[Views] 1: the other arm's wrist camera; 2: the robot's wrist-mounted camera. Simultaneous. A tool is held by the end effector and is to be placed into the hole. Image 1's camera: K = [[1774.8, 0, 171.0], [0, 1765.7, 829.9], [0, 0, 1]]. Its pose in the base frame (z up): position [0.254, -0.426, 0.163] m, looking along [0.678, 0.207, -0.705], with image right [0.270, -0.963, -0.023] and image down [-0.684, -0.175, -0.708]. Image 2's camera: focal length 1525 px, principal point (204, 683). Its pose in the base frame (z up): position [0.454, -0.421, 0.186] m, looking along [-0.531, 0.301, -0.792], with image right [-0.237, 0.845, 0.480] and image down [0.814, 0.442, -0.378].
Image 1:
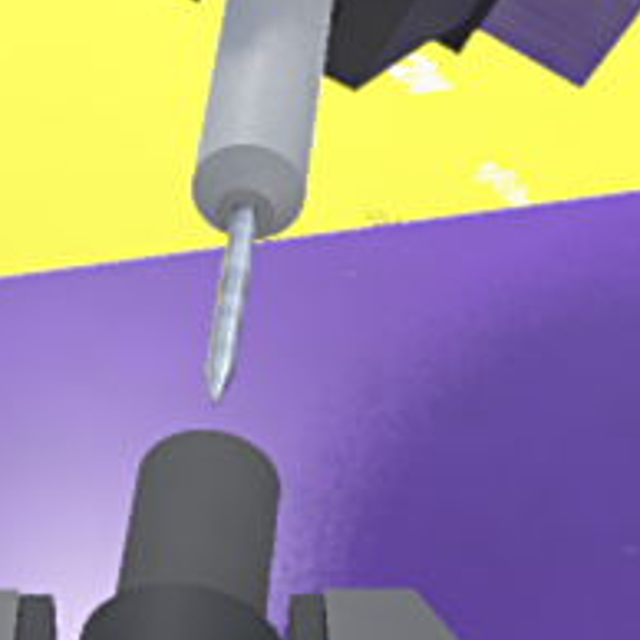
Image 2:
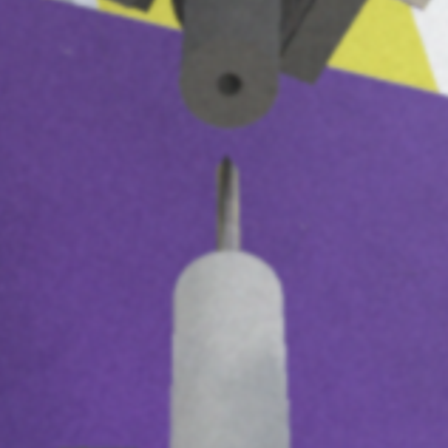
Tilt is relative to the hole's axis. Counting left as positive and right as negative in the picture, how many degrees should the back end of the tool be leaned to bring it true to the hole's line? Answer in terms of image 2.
2°
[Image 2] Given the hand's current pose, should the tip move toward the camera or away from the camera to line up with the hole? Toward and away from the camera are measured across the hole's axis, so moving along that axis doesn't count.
toward
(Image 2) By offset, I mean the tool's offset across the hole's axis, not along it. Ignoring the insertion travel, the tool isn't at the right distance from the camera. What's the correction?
Bring it closer to the camera.
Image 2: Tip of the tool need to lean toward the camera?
Yes
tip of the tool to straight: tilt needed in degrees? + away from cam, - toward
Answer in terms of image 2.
-5°
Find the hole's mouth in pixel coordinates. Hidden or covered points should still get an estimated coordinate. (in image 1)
(208, 485)
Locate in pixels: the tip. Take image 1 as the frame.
(214, 403)
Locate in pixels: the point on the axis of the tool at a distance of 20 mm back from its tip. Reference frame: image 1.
(247, 195)
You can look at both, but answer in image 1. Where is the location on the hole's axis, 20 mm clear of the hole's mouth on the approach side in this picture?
(239, 282)
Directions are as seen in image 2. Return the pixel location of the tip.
(226, 155)
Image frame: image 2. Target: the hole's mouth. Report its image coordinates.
(229, 84)
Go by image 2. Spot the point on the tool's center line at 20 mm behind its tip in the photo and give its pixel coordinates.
(228, 296)
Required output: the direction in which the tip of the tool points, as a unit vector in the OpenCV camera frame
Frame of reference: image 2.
[0.00, -0.75, 0.66]
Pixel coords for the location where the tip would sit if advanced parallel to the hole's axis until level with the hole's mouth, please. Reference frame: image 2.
(229, 95)
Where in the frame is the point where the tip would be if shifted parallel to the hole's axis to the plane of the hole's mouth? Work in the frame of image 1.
(200, 496)
